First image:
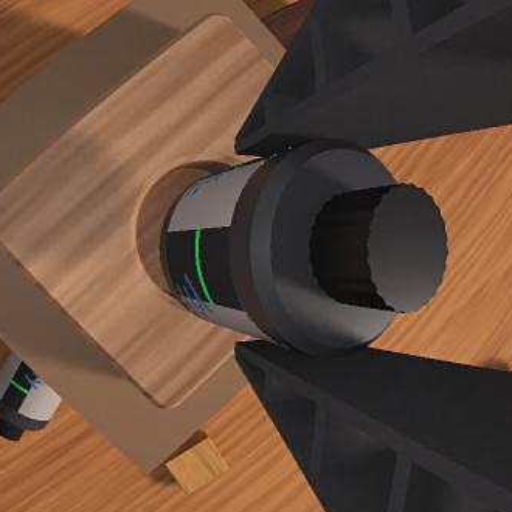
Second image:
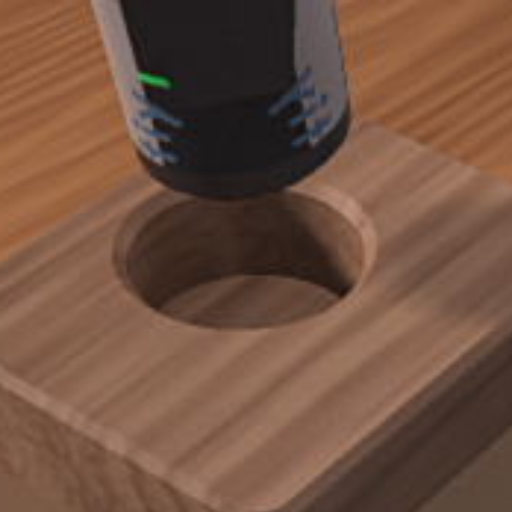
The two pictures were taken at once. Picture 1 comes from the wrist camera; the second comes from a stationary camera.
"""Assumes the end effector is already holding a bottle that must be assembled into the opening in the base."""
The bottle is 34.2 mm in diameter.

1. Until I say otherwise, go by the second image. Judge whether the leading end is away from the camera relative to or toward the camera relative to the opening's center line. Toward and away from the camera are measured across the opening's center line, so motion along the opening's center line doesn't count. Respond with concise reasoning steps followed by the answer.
The second image: leading end at (245, 138), opening at (245, 246)
The first image: leading end at (227, 248), opening at (210, 233)
Let g be the gap along the axis, d the offset away from the second image's camera, and s the offset to the right in the second image
s ≈ 1.5 mm
In the second image it looks 16.3 mm out along the axis: 0.81 g + 0.58 d = 16.3
In the first image it looks 3.2 mm across the axis (down is positive): 1.0 d = 3.2
Solving: g = 17.8 mm, d = 3.2 mm
=> away

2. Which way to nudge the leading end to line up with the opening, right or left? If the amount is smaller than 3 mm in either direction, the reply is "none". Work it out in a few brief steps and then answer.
Leading end at (245, 138), opening at (245, 246)
Gap along the axis ≈ 17.8 mm
Pushed straight in, it lands at (253, 234)
Its miss has a component of 9.1 px right
Scale that way ≈ 6.12 px/mm
Offset = 9.1 / 6.12 = 1.5 mm
=> none

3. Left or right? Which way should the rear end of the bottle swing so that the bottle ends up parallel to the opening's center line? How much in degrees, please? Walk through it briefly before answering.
Leading end at (245, 138)
10 mm back along its center line: (232, 82)
If it were straight, that would be at (240, 79)
The difference has a component of 8.1 px left
At about 6.59 px/mm, that's 8.1 / 6.59 = 1.2 mm
Its rear end leans asin(1.2 / 10) = 7° that way, so its leading end points right
=> right, 7°

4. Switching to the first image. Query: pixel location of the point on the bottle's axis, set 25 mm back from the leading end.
(290, 248)

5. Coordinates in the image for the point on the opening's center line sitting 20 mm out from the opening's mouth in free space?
(237, 234)

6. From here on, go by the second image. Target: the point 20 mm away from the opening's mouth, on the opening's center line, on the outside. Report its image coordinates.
(235, 137)

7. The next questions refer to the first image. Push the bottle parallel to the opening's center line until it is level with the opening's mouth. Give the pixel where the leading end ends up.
(204, 244)
